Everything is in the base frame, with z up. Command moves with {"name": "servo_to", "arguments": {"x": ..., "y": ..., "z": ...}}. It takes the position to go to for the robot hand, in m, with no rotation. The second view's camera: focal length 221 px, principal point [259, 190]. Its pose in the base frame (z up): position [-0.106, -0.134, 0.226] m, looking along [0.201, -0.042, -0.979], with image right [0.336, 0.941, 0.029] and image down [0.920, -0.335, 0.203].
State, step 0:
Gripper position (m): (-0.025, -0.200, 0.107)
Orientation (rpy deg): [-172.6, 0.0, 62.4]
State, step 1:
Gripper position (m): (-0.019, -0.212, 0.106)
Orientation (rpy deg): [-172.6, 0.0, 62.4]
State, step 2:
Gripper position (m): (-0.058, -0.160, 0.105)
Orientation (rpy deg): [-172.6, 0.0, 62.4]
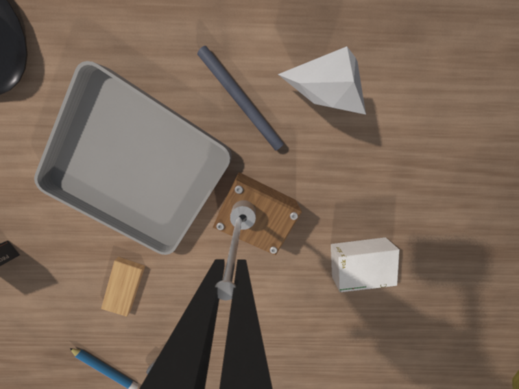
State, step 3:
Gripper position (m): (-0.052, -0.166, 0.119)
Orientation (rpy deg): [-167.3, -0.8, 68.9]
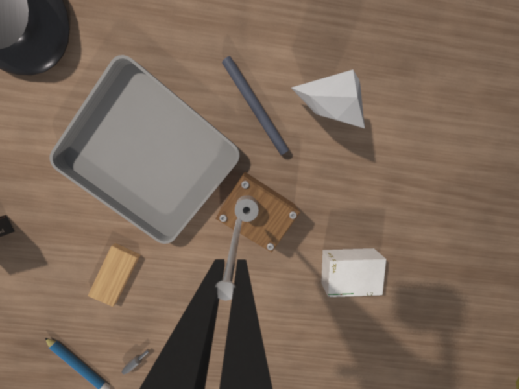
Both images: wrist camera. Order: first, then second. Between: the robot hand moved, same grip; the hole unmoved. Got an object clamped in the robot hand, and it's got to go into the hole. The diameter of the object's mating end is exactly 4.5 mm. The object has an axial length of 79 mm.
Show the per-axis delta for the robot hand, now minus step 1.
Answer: (-0.033, 0.046, 0.013)
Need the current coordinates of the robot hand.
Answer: (-0.052, -0.166, 0.119)
